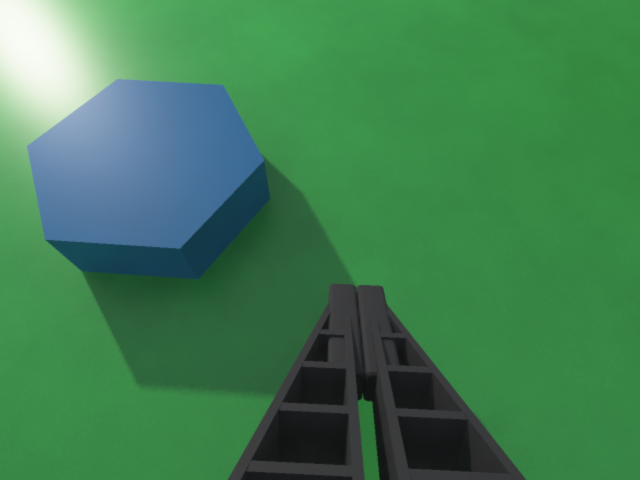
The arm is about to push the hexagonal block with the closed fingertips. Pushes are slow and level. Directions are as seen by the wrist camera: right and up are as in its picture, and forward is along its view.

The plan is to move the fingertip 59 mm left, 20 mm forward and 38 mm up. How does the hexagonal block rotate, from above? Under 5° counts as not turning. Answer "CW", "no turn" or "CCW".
no turn

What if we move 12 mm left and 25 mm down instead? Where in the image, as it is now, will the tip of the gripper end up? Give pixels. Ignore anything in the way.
[316, 377]

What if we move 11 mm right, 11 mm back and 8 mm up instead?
[399, 270]

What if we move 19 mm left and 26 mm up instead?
[293, 210]
